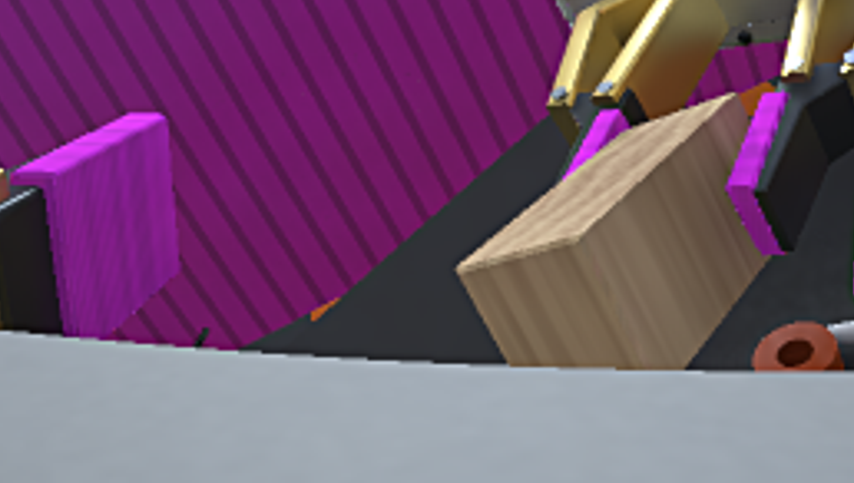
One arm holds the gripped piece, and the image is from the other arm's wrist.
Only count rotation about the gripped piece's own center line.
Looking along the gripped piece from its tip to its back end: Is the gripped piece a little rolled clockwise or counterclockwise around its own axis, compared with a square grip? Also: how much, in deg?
counterclockwise, 11.8°
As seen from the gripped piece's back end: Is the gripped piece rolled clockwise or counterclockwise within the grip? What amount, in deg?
clockwise, 11.8°
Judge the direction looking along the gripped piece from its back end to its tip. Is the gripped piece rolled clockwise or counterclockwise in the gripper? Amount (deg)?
clockwise, 11.8°
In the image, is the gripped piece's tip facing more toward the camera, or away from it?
toward
